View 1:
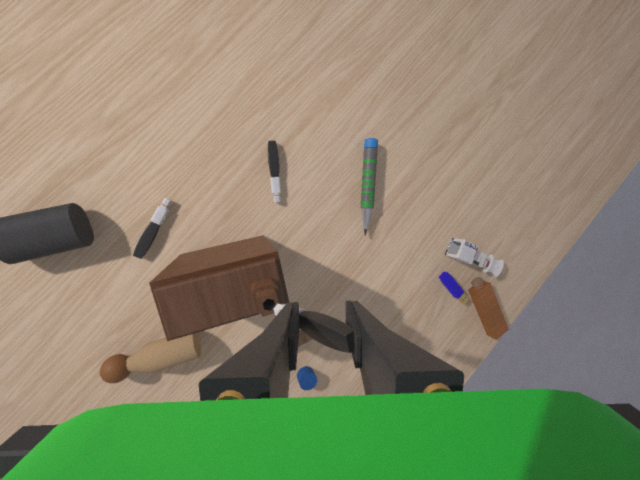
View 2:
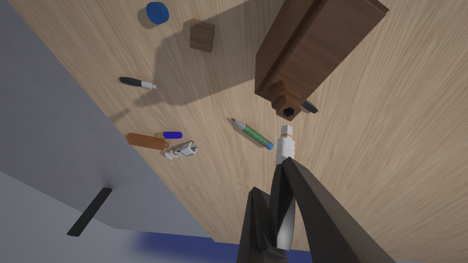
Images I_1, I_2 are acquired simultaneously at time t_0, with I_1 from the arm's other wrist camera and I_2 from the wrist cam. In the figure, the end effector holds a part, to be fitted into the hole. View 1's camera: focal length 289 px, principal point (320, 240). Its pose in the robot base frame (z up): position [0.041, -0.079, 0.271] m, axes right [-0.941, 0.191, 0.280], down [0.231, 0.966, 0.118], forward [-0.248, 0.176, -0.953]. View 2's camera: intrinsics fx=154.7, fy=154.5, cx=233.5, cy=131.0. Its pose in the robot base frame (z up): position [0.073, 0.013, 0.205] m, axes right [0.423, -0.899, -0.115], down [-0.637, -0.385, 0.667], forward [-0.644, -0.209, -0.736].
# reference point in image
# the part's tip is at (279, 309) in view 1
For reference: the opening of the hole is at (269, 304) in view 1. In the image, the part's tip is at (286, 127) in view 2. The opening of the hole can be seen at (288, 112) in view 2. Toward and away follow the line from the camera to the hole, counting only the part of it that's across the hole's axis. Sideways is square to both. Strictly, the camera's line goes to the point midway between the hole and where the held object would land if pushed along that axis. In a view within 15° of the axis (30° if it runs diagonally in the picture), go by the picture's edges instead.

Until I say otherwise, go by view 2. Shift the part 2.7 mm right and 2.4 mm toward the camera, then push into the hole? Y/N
No. Tilt the part's back end 12° right and 15° toward the camera, pivoting on its tip. Then make that move, and guide it straight in.
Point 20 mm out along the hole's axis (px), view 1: (274, 320)
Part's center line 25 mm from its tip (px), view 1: (307, 321)
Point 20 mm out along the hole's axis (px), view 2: (294, 137)
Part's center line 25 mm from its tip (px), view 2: (283, 174)
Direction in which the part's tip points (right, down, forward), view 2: [0.21, -0.85, 0.47]
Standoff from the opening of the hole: 9.7 mm
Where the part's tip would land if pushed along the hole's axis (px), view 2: (284, 116)
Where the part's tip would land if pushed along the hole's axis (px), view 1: (276, 302)

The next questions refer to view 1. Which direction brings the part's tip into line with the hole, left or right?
Left

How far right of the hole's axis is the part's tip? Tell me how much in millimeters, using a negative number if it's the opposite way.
3.5
